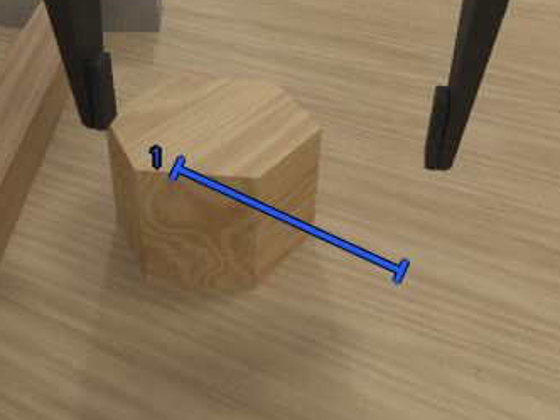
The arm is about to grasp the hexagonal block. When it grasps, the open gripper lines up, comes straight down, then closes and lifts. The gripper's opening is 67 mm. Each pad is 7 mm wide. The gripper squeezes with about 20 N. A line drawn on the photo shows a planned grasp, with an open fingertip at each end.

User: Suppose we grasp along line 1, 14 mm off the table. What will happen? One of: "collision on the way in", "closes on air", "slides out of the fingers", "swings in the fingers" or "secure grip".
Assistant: collision on the way in
